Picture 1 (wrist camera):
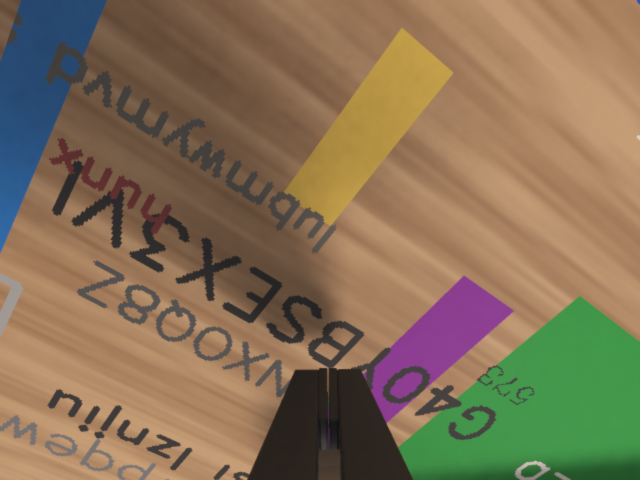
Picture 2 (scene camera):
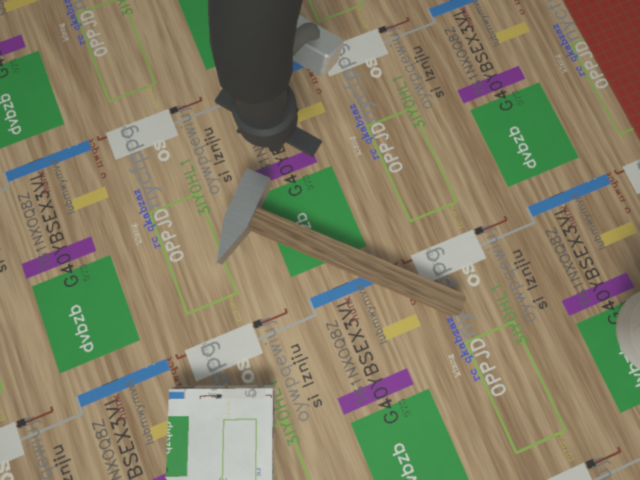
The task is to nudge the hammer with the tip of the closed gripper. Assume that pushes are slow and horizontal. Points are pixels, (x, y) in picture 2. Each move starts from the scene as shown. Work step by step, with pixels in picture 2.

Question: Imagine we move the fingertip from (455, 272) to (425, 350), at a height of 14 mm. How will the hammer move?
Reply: Center of mass: (258, 217)
Looking along the push, its line passes 204 mm left of the center of mass.
Pushing on the left turns it clockwise.
Answer: It slides, and turns clockwise by about 20° (seen from above).

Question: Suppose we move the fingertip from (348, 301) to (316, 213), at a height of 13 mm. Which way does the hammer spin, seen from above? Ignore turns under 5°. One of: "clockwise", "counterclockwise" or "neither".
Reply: Center of mass: (258, 217)
Looking along the push, its line passes 57 mm right of the center of mass.
Pushing on the right turns it counterclockwise.
Answer: counterclockwise

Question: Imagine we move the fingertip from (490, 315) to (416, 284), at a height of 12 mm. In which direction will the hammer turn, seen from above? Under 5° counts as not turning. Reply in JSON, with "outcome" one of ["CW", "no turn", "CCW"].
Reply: Center of mass: (258, 217)
The line of the push goes through the center of mass.
That leaves almost no lever to turn it.
Answer: {"outcome": "no turn"}
